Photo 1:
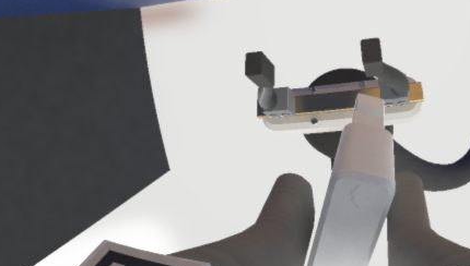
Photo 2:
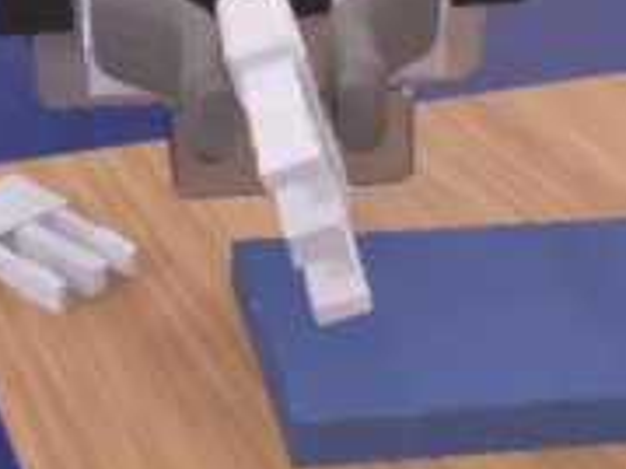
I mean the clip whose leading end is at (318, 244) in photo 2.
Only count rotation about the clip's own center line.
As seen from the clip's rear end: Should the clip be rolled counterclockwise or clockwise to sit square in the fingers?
Counterclockwise

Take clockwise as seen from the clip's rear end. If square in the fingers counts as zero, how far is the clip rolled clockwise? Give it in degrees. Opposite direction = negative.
17

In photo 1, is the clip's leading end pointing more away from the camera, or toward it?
Away

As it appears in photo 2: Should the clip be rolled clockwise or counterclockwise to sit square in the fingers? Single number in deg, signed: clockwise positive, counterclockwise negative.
17

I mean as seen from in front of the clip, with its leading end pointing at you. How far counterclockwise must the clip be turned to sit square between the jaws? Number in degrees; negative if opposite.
-17
